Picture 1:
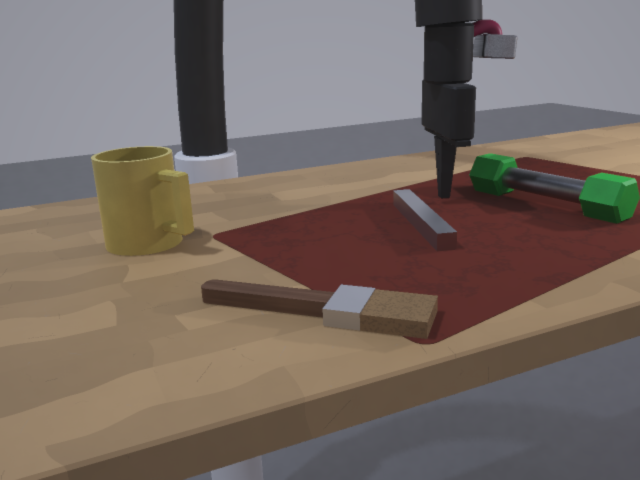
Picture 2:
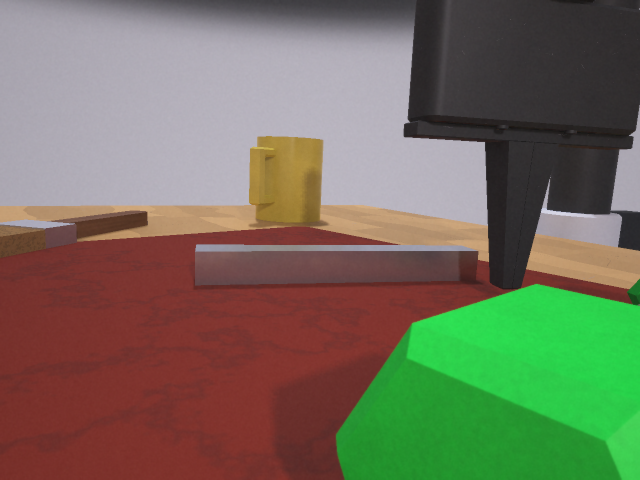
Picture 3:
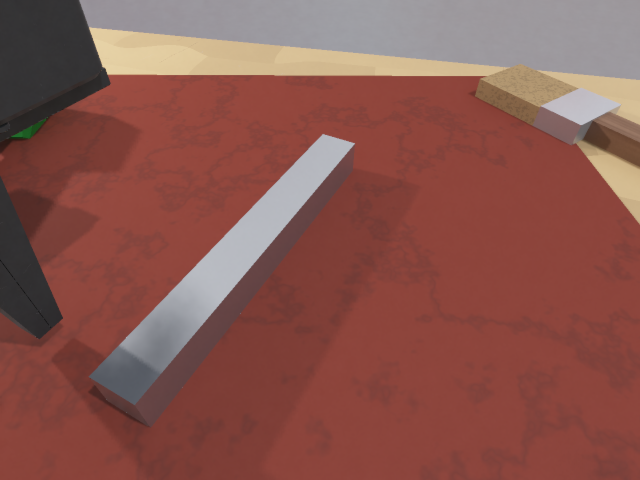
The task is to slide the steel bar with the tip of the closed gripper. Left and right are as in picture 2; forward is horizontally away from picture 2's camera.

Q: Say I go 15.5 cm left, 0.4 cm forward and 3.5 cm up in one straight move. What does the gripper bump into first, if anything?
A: Nothing
